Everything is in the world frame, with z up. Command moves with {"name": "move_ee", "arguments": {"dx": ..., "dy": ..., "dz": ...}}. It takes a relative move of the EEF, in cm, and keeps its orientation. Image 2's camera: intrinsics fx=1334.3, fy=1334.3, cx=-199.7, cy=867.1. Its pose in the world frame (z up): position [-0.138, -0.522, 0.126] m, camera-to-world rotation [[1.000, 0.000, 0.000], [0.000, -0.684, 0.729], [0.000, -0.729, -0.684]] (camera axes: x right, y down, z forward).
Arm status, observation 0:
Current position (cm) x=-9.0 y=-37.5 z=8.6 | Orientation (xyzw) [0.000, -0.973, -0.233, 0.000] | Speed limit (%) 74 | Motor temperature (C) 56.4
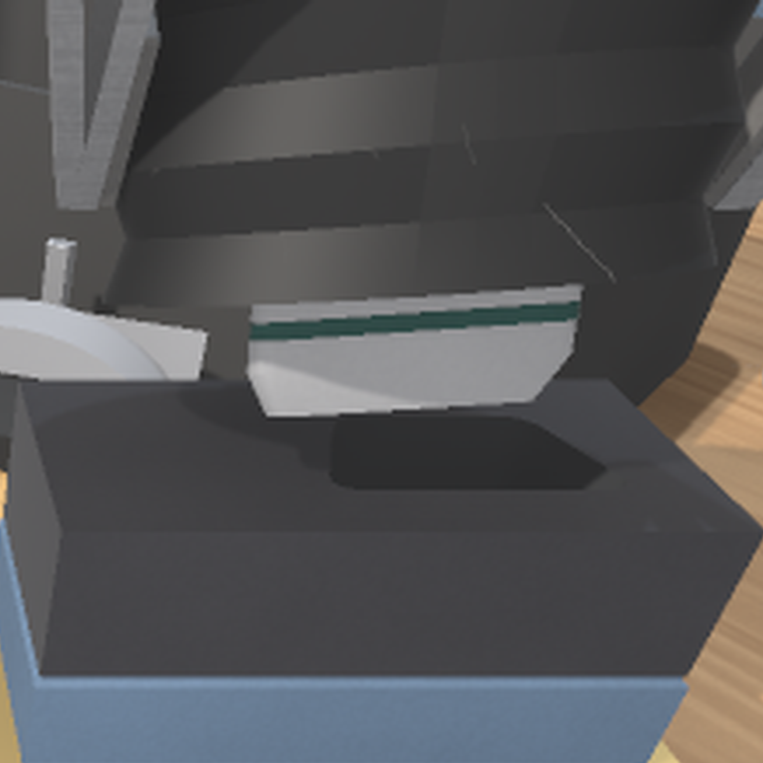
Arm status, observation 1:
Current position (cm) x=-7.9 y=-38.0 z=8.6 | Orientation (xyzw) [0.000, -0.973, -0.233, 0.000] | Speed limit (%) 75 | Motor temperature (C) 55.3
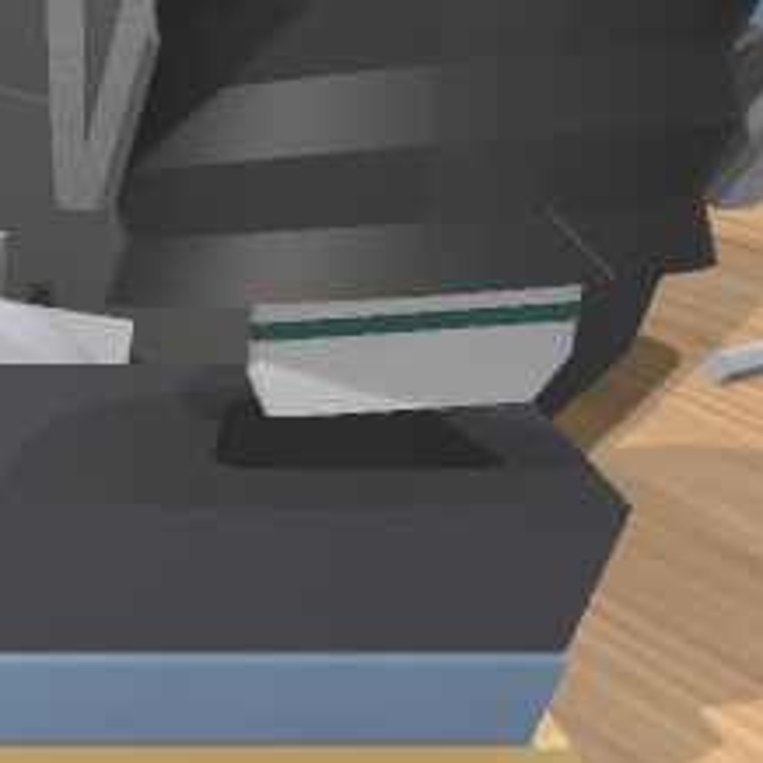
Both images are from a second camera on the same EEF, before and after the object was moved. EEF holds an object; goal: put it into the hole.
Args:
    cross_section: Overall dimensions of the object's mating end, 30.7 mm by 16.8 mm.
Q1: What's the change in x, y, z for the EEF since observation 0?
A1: x=1.1 y=-0.5 z=0.0
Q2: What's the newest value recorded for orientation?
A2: [0.000, -0.973, -0.233, 0.000]
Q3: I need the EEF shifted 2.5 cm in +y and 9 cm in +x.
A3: {"name": "move_ee", "arguments": {"dx": 9.0, "dy": 2.5, "dz": 0.0}}
